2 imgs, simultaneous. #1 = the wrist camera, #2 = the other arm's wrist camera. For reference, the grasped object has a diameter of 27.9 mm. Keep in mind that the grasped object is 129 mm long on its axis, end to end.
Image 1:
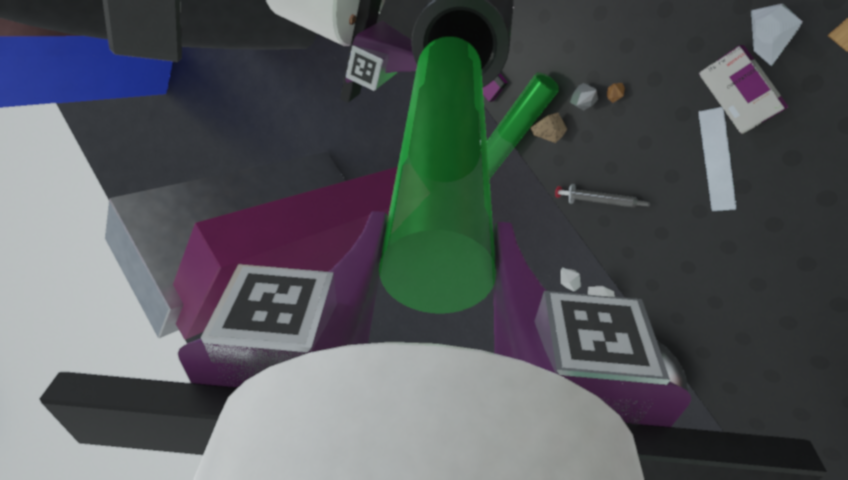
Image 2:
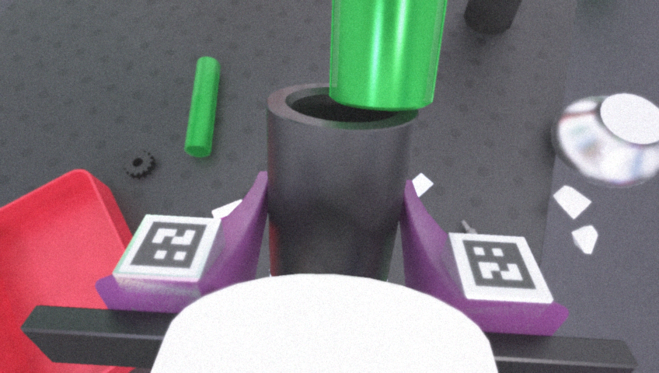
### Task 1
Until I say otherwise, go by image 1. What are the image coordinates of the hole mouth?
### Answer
(459, 46)
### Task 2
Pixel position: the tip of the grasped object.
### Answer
(449, 68)
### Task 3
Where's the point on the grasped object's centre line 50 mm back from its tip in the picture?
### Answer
(446, 121)
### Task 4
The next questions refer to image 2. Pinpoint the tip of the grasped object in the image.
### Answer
(379, 100)
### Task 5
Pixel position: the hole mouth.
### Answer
(342, 102)
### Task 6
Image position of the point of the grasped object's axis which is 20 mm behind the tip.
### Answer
(386, 20)
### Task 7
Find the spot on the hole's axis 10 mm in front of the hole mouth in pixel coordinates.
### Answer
(345, 65)
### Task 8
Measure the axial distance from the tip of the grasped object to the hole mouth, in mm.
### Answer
1.7 mm
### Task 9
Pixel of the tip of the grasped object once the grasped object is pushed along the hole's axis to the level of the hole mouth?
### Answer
(379, 106)
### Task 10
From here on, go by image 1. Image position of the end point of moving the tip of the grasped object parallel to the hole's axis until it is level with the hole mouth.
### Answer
(449, 67)
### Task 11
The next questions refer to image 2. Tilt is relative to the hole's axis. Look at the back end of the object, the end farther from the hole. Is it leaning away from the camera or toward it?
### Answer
Away
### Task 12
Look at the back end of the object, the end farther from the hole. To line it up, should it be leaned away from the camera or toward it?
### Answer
Toward it
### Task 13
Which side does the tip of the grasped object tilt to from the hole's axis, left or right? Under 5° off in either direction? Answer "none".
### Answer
none
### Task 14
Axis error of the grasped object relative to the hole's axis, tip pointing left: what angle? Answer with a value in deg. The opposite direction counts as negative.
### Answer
-2
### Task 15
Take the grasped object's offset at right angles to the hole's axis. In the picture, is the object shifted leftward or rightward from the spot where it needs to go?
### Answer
It's shifted rightward.
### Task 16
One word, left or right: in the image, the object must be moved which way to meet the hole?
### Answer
left
